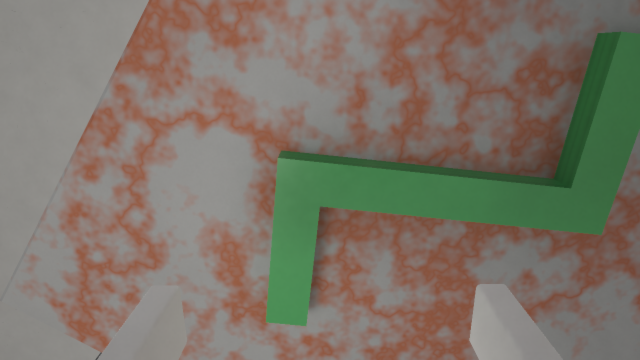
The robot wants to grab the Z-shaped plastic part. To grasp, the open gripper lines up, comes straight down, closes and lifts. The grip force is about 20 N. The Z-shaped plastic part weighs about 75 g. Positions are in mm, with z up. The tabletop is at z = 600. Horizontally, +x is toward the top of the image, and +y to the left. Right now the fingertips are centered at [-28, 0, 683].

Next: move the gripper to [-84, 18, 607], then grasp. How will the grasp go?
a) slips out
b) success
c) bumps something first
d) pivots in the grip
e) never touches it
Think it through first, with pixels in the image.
Open fingertips: [211, 311] and [371, 310]
Their height above the table: 7 mm
Way in: clear.
The fingers overlap it by 8 mm from their tips.
Width at the pads: 21 mm
Once gripped, the pads press on it head-on.
Weight: about 75 g
Center of mass: [439, 192], 97 mm horizontally from the middle of where it's gripped
The pads can hold that.
Answer: b

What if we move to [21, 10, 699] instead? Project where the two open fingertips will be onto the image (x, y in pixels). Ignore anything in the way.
[91, 168] and [474, 165]

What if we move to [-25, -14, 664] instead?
[244, 270] and [493, 268]

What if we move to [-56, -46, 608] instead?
[332, 267] and [503, 266]

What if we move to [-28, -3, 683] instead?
[192, 312] and [478, 311]

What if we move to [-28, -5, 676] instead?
[207, 297] and [476, 296]
